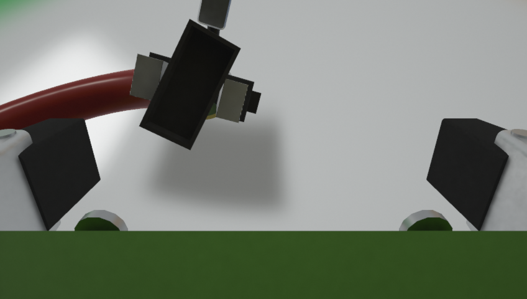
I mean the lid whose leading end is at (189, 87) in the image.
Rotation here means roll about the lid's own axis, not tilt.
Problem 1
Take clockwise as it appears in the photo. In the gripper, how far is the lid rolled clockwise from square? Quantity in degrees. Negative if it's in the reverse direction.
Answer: 13
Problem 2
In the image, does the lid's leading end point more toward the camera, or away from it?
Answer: toward
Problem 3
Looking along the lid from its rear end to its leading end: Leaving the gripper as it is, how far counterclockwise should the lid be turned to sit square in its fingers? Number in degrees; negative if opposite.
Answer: -13
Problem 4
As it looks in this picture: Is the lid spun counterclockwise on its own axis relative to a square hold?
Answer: no
